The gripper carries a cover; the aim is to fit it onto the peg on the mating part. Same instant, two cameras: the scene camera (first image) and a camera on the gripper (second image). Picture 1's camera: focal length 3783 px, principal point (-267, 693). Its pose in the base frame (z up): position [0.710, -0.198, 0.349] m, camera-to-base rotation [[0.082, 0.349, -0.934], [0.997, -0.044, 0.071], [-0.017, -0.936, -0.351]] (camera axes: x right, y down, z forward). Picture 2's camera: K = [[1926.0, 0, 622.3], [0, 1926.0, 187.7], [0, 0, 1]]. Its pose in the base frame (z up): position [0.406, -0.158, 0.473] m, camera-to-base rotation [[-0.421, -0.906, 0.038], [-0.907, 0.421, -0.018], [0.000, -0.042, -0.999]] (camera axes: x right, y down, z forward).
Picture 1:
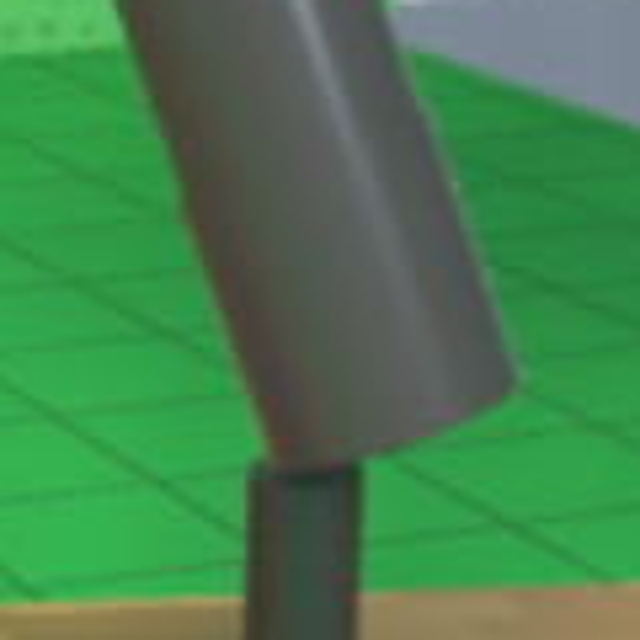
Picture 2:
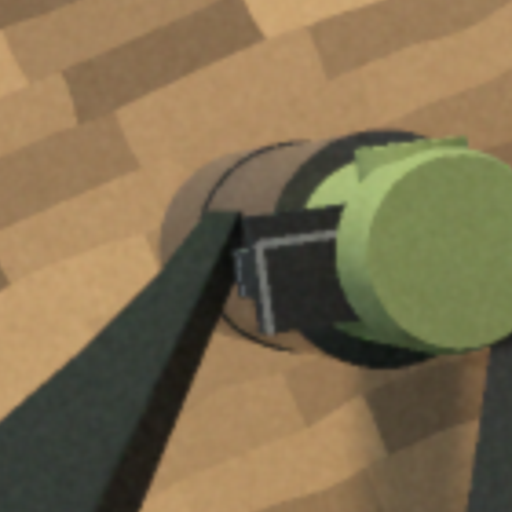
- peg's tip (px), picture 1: (306, 469)
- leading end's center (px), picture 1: (397, 424)
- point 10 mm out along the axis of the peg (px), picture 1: (311, 349)
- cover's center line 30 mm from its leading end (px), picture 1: (272, 68)
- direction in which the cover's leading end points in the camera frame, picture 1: [0.36, 0.91, 0.19]
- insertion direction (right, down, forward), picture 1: [0.02, 0.94, 0.35]
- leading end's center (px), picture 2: (255, 245)
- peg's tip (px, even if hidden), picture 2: (326, 245)
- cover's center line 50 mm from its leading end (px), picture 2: (370, 248)
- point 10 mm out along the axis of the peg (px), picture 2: (312, 244)
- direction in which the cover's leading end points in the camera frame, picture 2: [-0.37, 0.02, 0.93]
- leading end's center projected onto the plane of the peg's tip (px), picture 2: (263, 245)
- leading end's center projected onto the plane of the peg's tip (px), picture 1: (394, 477)

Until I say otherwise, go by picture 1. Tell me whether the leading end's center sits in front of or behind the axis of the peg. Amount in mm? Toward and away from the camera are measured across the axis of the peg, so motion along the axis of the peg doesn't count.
in front, 1.3 mm

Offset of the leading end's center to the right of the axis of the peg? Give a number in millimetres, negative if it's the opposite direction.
7.0

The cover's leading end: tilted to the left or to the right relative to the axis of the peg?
right

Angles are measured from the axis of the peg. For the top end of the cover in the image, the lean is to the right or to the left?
left

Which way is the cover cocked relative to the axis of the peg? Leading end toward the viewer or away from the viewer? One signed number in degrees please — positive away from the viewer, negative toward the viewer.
-5

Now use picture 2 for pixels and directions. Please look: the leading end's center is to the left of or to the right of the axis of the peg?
left

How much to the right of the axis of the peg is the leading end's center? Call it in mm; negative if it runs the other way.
-7.1
